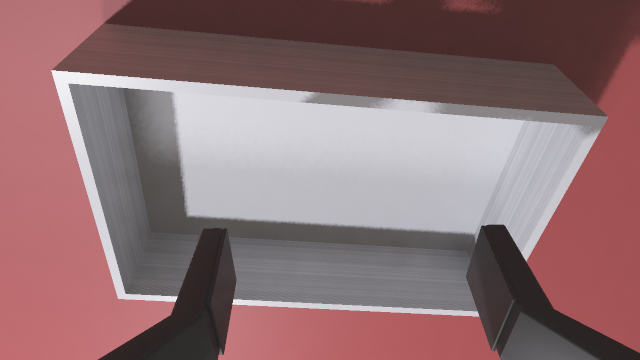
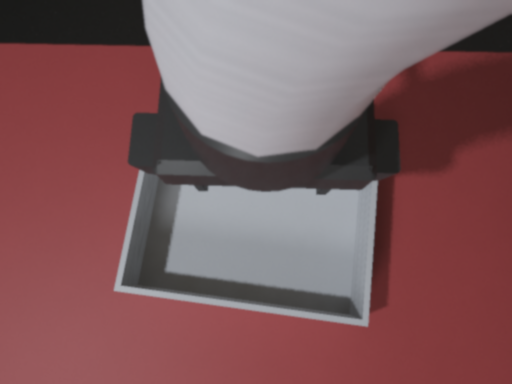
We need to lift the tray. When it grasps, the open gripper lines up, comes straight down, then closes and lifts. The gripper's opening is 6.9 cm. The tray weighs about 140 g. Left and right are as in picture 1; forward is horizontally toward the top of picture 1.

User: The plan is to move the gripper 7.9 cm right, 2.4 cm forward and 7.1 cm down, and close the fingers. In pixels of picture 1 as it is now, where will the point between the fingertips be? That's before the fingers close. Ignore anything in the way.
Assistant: (549, 68)

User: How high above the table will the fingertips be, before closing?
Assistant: 1.5 cm

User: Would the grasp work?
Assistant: No.

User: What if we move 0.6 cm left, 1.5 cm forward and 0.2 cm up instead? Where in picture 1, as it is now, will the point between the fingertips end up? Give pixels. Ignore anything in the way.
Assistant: (331, 221)
